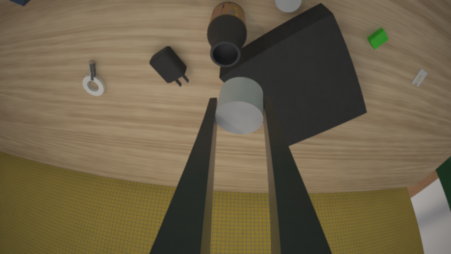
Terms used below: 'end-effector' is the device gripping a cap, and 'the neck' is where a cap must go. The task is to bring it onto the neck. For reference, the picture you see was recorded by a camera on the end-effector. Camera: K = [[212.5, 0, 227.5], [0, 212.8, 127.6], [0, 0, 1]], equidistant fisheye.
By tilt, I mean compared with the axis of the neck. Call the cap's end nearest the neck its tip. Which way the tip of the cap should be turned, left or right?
It should be turned to the left.
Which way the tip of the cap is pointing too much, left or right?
It points too much to the right.
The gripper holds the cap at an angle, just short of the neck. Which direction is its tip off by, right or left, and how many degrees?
Right, 4 degrees
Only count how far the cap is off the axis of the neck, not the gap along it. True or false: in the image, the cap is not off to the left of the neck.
True
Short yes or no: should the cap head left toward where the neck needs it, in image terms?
Yes
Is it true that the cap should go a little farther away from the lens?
No
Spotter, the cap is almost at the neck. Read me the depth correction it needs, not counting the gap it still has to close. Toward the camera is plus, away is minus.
+3.0 mm
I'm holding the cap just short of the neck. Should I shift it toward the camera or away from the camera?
I should shift it toward the camera.
